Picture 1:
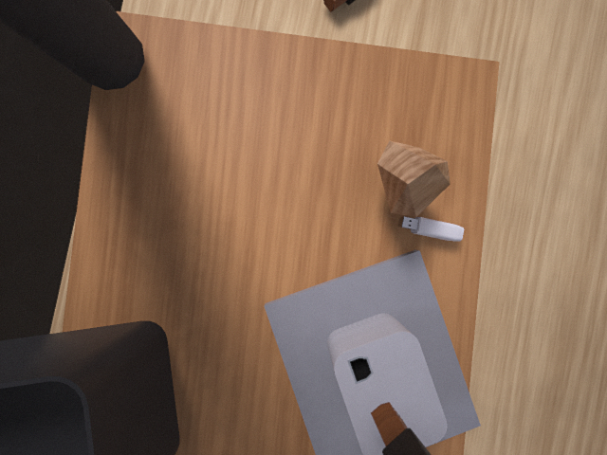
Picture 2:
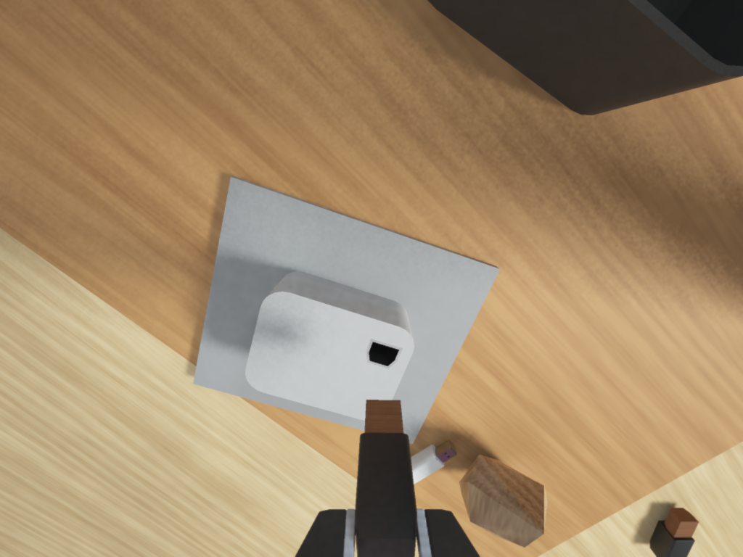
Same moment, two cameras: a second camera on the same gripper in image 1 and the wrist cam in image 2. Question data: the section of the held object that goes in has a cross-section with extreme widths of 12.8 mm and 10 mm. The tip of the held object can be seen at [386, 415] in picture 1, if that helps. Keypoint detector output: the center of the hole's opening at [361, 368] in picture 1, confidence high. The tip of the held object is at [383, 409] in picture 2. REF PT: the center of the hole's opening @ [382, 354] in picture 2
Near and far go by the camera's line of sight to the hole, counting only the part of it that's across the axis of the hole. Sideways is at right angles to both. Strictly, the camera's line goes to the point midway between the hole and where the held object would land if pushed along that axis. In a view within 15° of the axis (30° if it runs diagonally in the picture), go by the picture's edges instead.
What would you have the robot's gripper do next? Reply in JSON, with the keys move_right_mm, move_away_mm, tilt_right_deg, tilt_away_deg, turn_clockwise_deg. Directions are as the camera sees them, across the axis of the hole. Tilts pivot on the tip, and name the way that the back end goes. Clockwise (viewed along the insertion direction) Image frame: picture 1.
{"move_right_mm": -1.7, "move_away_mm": -0.2, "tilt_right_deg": -2, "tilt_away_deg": 0, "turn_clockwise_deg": 19}

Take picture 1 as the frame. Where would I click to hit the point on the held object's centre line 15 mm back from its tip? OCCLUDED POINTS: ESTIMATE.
[403, 448]

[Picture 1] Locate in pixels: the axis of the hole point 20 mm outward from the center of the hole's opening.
[372, 392]

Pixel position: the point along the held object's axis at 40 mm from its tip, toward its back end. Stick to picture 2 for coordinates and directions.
[385, 527]

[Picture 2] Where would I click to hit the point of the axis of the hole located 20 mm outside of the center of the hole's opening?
[383, 381]

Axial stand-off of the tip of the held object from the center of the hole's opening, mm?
35 mm

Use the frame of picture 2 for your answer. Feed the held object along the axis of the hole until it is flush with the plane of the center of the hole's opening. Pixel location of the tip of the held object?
[381, 357]

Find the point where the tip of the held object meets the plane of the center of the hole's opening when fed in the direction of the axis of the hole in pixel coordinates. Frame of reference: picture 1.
[363, 367]

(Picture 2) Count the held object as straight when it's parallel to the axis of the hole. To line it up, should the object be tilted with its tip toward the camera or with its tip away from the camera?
Tilt it 2° with its tip away from the camera.

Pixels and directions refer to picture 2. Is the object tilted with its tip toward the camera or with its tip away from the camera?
It's tilted 2° with its tip toward the camera.
